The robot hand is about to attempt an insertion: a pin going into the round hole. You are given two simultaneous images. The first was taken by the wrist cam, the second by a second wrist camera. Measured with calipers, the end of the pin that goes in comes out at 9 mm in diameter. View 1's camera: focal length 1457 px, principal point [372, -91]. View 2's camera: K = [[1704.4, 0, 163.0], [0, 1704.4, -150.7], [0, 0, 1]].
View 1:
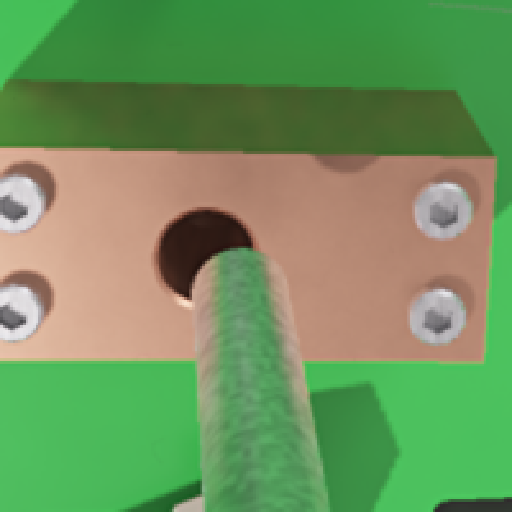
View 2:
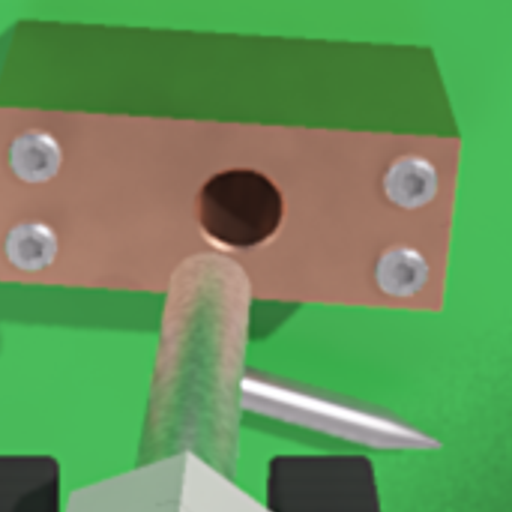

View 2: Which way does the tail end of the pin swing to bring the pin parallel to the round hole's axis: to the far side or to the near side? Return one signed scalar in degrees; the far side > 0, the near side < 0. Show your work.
If it were straight, the pin would be seen about 30° from end-on
It's seen about 24° from end-on
Its tail end leans 30 - 24 = 6° to the near side, so its tip points to the far side
Final answer: 6
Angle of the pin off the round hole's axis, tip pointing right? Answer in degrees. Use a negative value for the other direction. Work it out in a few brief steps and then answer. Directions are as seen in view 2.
Tip at [209, 288]
30 mm back along its center line: [191, 423]
If it were straight, that would be at [208, 451]
The difference has a component of 16.6 px left
At about 10.67 px/mm, that's 16.6 / 10.67 = 1.6 mm
Its tail end leans asin(1.6 / 30) = 3° that way, so its tip points right
Final answer: 3
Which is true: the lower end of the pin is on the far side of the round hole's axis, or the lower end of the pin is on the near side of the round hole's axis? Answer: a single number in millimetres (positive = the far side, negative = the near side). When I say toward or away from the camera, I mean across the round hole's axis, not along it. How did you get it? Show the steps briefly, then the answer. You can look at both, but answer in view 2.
View 2: tip at [209, 288], round hole at [240, 210]
View 1: tip at [239, 289], round hole at [206, 258]
Let g be the gap along the axis, d the offset away from view 2's camera, and s the offset to the right in view 2
s ≈ -3.6 mm
In view 2 it looks 8.4 mm out along the axis: 0.46 g + 0.89 d + 0.02 s = 8.4
In view 1 it looks 2.7 mm out along the axis: 0.35 g - 0.93 d + 0.1 s = 2.7
Solving: g = 14.3 mm, d = 2.1 mm
Final answer: 2.1
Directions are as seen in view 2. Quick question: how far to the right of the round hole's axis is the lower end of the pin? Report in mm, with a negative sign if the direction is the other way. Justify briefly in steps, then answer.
Tip at [209, 288], round hole at [240, 210]
Gap along the axis ≈ 14.3 mm
Pushed straight in, it lands at [210, 226]
Its miss has a component of 30.1 px left
Scale that way ≈ 8.43 px/mm
Offset = 30.1 / 8.43 = 3.6 mm
Final answer: -3.6
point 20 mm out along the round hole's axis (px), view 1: [201, 338]
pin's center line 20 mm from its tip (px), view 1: [253, 404]
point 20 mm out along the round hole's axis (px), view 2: [242, 297]
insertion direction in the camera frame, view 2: [0.03, -0.26, 0.96]
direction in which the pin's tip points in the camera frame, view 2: [0.08, -0.17, 0.98]
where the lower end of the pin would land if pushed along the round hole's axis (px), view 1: [239, 237]
